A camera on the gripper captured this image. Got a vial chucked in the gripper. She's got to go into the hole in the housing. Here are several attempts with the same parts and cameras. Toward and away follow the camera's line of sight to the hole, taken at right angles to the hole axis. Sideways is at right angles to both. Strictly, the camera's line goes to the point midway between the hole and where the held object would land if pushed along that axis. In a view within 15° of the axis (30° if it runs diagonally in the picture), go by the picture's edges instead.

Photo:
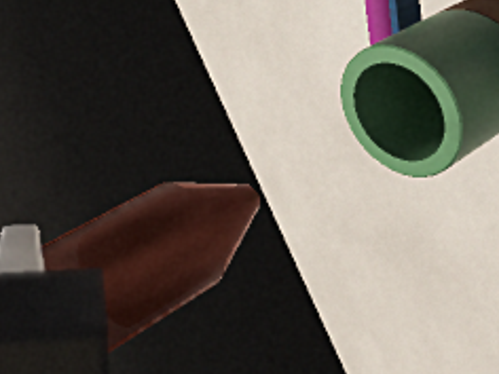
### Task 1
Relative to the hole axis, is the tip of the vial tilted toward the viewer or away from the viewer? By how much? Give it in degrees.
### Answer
0°

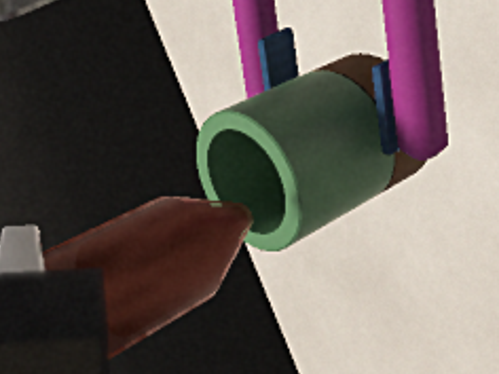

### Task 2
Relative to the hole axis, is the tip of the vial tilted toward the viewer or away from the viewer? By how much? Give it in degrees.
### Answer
Away, 6°

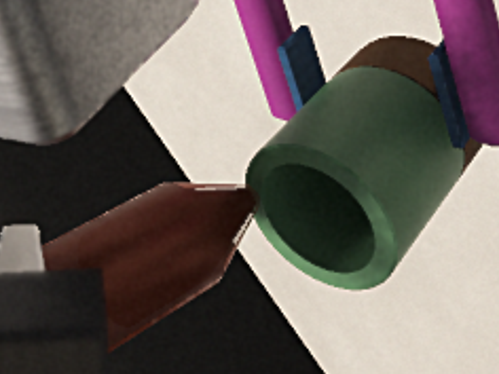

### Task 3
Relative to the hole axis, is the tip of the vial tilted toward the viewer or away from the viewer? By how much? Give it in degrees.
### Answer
Away, 2°

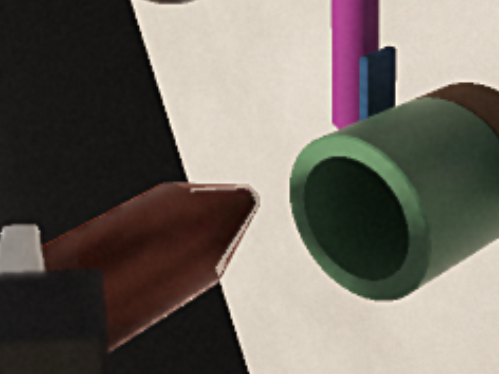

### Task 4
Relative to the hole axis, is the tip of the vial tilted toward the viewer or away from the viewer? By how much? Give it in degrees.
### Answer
Toward, 3°

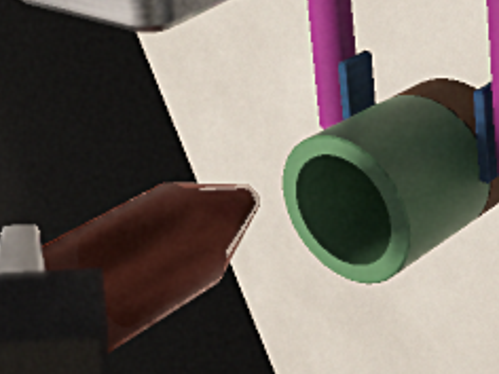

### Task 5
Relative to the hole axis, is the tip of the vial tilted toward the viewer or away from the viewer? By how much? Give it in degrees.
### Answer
Toward, 2°

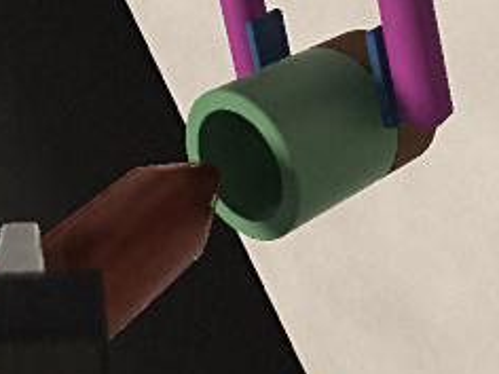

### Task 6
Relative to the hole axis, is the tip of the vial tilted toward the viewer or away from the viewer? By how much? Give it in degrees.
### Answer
Away, 8°

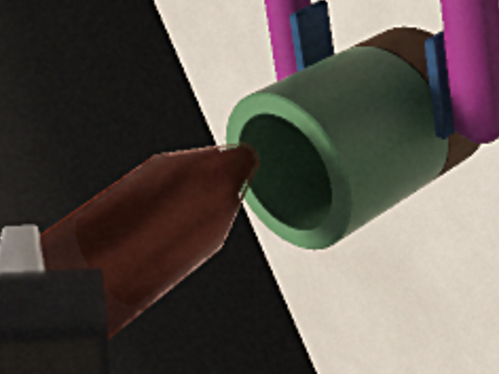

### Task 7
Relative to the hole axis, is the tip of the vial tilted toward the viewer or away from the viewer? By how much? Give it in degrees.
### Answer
Toward, 5°

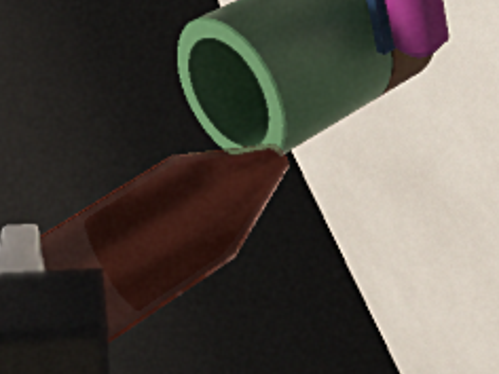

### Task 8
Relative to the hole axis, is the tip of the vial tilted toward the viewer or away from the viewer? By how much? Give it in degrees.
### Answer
Toward, 9°
